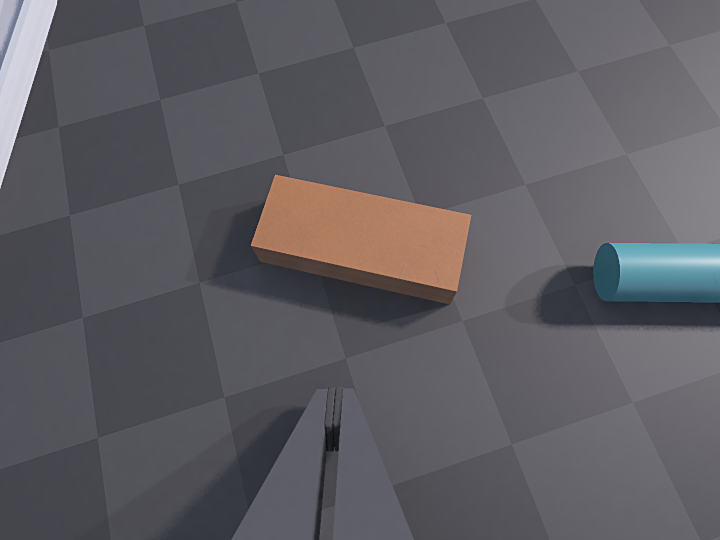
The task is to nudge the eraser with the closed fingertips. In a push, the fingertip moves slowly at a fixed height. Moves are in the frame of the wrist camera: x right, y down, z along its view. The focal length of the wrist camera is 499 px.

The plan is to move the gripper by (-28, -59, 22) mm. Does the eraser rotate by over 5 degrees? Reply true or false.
true
